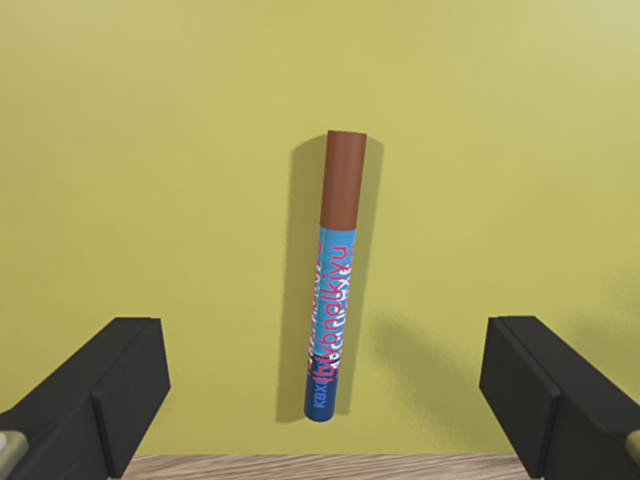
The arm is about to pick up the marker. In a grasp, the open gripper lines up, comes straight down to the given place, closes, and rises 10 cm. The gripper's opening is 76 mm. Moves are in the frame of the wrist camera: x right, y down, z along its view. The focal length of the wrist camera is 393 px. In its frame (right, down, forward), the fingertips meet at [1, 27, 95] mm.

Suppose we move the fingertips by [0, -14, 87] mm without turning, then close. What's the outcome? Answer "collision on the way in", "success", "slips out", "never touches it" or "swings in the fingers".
success
